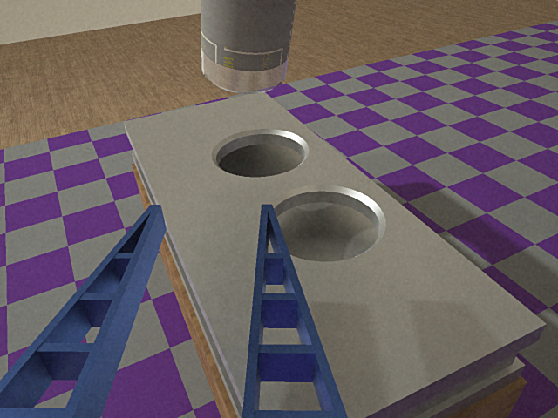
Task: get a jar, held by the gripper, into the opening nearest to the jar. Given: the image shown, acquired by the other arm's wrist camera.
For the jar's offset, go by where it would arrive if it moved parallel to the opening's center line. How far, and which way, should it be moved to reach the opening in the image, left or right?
5 mm right
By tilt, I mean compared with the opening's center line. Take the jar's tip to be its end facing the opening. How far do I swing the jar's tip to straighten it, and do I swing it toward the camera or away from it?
10.3°, toward the camera
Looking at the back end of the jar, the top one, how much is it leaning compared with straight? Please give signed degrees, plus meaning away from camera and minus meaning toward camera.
-10.3°
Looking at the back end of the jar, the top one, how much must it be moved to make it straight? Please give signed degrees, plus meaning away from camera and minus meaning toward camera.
+10.3°
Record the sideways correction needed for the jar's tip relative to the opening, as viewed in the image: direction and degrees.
Right, 8.2°
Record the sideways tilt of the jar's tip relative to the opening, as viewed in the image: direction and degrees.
Left, 8.2°
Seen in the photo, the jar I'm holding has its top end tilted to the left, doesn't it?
No
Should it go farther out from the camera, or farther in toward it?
Farther out from the camera, 4 mm.
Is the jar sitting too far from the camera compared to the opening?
No
